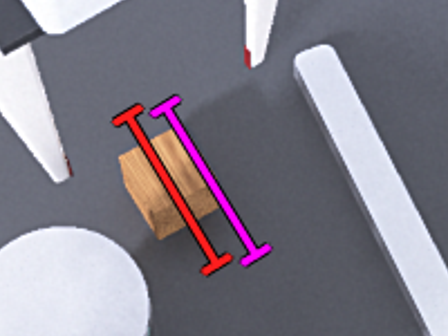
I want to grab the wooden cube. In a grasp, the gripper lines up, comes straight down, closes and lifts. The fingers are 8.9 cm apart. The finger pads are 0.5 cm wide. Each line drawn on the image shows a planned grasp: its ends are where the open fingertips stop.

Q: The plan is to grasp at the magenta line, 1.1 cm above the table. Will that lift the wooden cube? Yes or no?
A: No
